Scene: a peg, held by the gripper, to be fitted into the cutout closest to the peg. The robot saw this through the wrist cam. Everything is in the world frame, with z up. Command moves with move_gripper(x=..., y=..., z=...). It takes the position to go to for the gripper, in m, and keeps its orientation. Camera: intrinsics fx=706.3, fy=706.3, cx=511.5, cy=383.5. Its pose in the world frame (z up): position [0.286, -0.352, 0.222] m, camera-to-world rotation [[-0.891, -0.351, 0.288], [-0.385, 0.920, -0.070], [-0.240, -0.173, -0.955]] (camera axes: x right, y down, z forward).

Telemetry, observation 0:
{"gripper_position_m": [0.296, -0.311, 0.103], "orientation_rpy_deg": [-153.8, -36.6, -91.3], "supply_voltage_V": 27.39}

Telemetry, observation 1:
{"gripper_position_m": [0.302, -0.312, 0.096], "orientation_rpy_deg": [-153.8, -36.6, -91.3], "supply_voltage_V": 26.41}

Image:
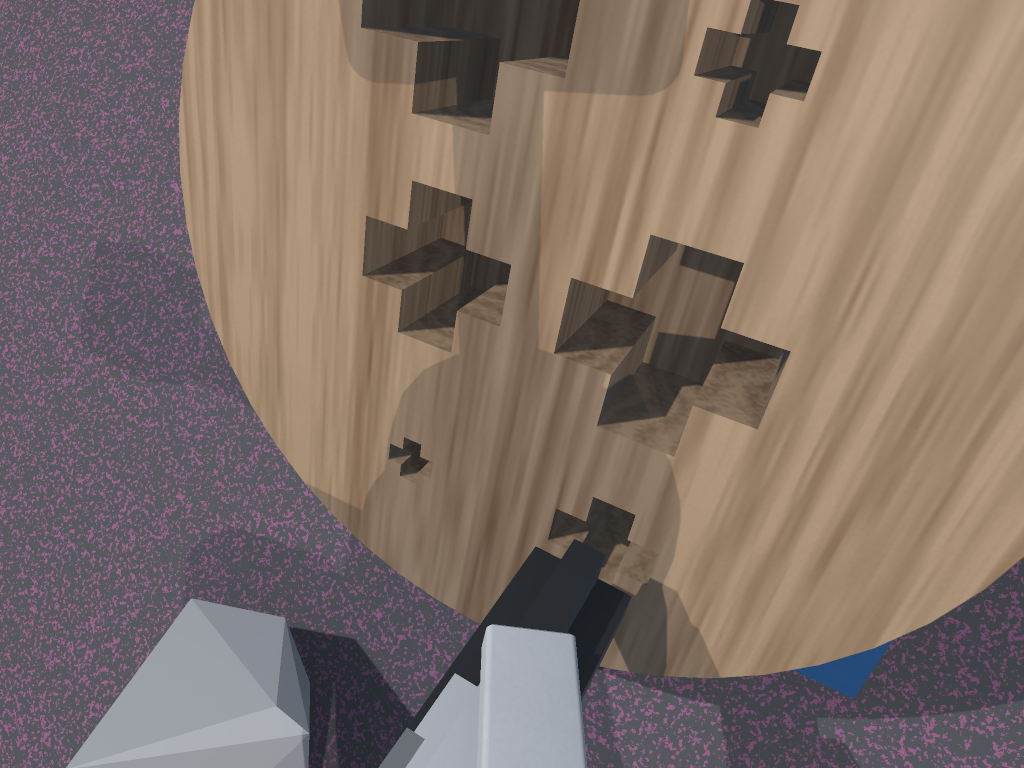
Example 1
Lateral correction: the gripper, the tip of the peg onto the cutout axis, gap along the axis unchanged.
move_gripper(x=0.302, y=-0.309, z=0.094)
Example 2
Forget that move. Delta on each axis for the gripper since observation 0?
[0.006, -0.001, -0.007]
